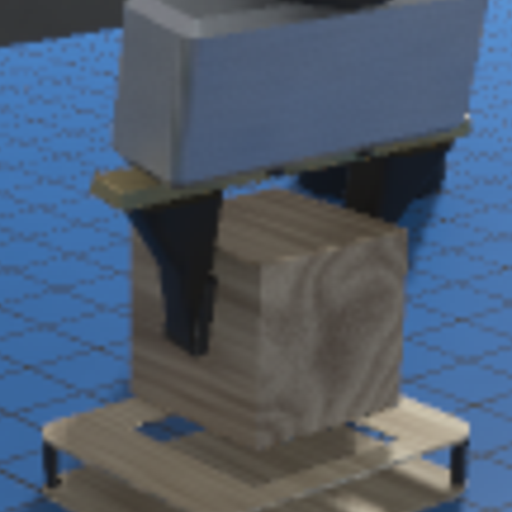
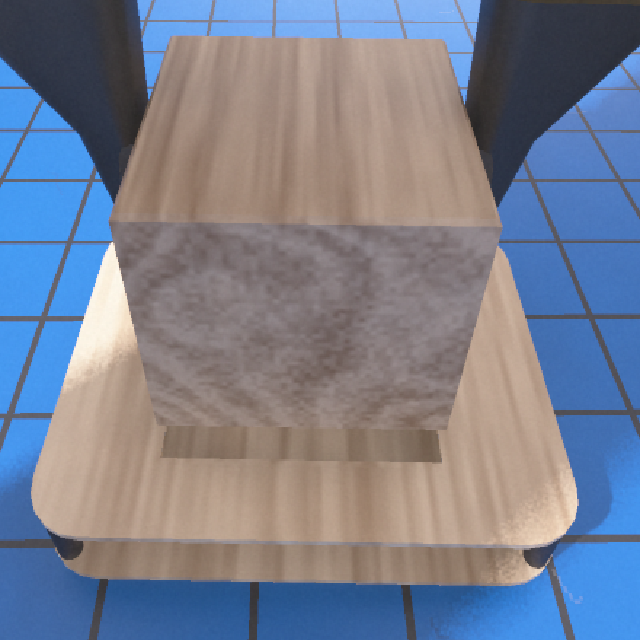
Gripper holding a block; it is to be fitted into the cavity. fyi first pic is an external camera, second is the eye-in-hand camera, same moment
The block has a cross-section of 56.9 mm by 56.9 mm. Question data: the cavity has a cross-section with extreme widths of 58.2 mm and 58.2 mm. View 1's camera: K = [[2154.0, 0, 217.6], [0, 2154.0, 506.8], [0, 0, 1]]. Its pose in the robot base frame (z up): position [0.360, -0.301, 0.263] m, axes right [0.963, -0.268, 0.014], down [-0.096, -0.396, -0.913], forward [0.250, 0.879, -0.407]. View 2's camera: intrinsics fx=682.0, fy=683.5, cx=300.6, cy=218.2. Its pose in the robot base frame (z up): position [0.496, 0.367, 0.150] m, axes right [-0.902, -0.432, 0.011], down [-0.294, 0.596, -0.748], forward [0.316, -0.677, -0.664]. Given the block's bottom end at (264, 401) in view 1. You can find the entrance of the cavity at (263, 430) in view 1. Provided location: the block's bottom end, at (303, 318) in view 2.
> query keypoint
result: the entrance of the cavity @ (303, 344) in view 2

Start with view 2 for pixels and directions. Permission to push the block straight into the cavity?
Yes. It's lined up and straight, so guide it straight in.

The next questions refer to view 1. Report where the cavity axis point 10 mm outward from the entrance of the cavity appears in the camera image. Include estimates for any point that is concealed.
(264, 399)

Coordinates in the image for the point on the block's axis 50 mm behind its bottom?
(269, 241)

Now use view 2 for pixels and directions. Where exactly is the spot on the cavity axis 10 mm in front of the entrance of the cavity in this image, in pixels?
(303, 317)

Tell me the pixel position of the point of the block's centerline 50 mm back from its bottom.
(306, 136)

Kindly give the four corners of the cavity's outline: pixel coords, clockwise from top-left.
(196, 256), (412, 259), (443, 460), (160, 455)

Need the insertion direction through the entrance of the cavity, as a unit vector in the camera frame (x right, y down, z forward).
[-0.01, 0.75, 0.66]

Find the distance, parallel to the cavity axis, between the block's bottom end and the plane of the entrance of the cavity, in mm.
9 mm

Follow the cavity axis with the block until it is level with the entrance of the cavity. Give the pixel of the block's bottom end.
(302, 344)

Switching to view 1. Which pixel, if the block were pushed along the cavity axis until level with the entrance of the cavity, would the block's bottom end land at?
(264, 430)

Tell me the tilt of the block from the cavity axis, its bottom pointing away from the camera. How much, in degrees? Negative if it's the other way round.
0
